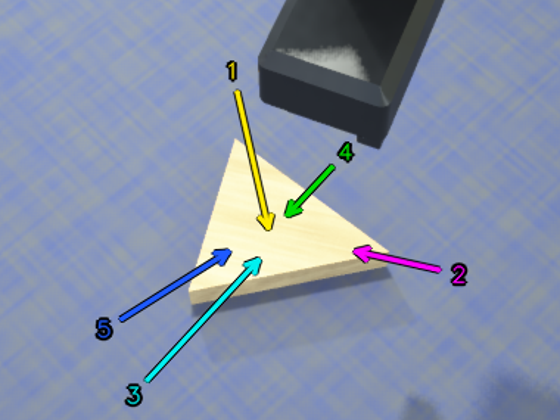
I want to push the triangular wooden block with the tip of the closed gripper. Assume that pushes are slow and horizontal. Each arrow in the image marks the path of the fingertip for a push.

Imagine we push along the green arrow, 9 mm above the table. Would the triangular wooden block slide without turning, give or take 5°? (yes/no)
yes
